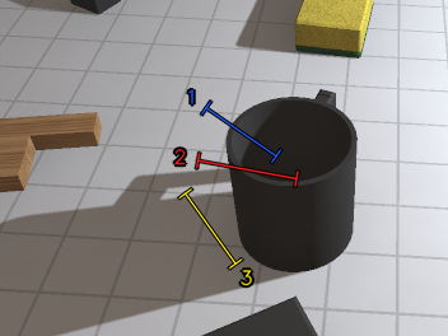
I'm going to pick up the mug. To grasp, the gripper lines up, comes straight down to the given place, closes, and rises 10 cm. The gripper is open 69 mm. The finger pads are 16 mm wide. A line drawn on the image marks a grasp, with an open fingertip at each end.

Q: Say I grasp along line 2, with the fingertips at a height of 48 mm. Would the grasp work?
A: Yes.
